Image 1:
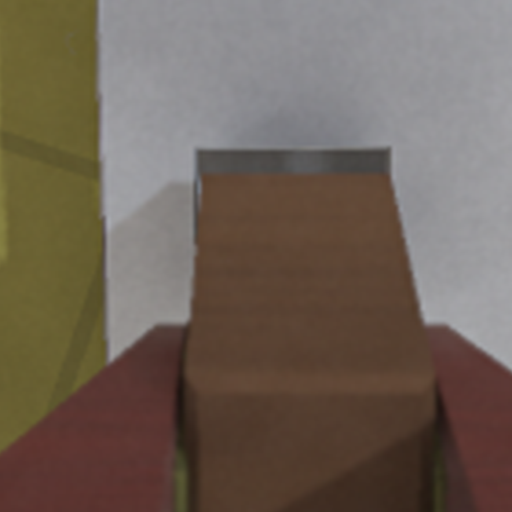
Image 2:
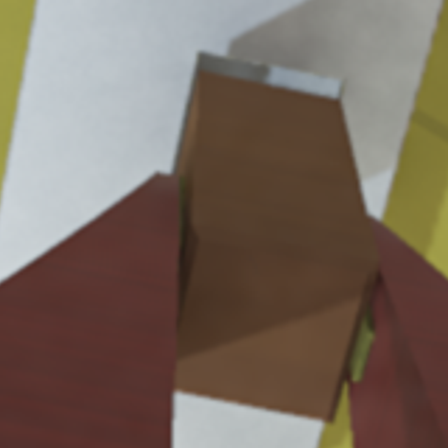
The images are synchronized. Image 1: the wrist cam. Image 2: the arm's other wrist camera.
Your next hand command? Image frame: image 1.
It's lined up and straight, so push it straight in.
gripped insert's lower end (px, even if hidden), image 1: (295, 257)
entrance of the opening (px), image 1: (291, 239)
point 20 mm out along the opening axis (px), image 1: (296, 322)
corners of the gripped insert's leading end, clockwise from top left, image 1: (212, 179), (379, 179), (375, 332), (214, 332)
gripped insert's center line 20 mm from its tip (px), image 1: (300, 345)
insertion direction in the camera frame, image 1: [0.04, -0.32, 0.95]
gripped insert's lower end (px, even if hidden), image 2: (254, 147)
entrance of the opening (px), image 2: (255, 134)
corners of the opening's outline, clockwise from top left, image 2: (199, 52), (343, 82), (309, 213), (169, 185)
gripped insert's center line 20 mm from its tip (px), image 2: (258, 216)
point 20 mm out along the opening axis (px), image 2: (259, 199)
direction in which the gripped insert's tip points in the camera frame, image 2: [0.04, -0.32, 0.95]
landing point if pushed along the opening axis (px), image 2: (253, 133)
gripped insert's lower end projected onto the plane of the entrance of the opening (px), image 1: (294, 239)
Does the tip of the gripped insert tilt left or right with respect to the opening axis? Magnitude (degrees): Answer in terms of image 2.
0.0°
